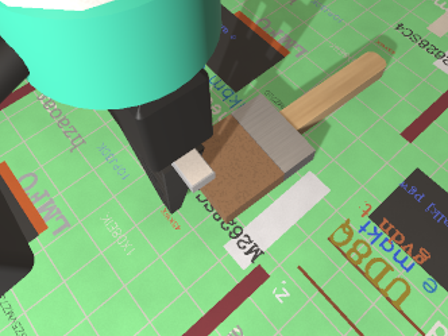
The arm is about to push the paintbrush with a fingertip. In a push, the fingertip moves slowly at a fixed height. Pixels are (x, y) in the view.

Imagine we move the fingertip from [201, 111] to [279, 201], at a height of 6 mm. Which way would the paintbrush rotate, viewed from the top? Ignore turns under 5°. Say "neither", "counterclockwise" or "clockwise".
counterclockwise
